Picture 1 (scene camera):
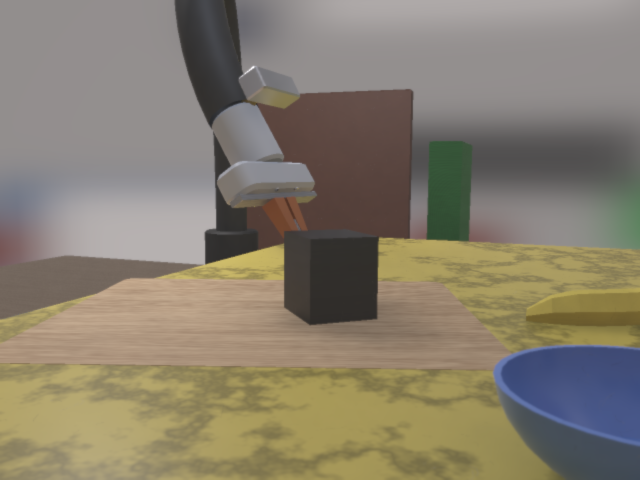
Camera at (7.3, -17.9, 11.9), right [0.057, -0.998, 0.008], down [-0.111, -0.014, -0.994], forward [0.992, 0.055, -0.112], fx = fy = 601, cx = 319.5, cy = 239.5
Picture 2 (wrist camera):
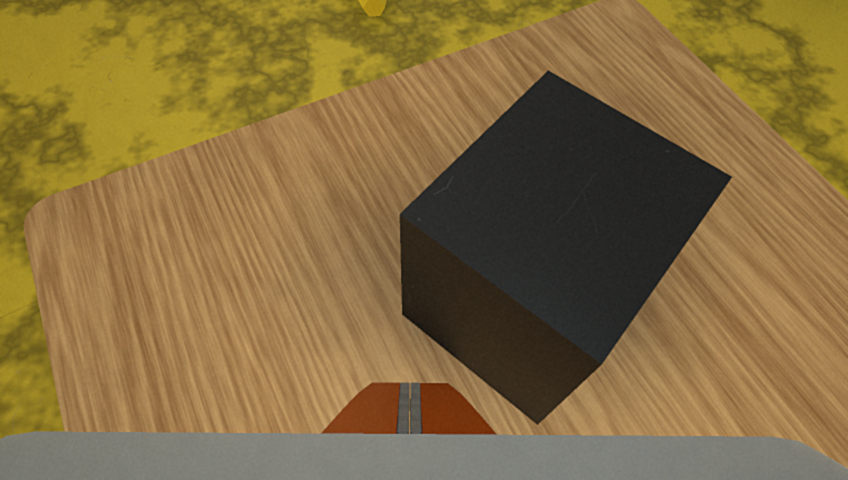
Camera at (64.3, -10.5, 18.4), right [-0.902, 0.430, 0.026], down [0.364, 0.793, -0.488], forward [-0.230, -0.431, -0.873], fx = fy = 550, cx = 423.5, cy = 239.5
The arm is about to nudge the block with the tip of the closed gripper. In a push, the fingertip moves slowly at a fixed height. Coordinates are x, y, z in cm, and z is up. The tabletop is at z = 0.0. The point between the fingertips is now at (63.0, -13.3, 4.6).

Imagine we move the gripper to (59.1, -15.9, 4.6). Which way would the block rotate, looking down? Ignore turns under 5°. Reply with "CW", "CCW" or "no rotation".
CW
